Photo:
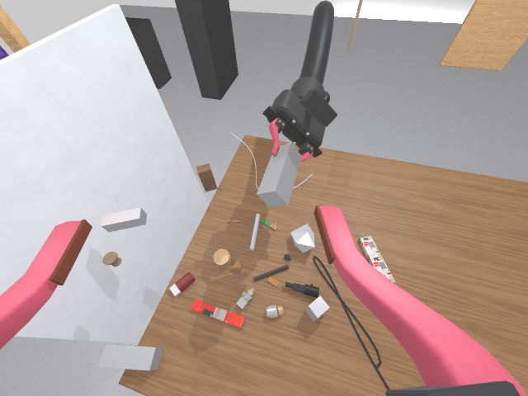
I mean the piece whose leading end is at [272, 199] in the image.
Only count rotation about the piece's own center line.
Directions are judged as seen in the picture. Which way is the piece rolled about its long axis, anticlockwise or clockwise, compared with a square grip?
clockwise
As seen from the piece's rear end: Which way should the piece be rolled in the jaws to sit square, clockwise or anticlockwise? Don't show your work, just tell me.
clockwise
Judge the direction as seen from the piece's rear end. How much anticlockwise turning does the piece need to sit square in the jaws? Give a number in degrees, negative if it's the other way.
-17
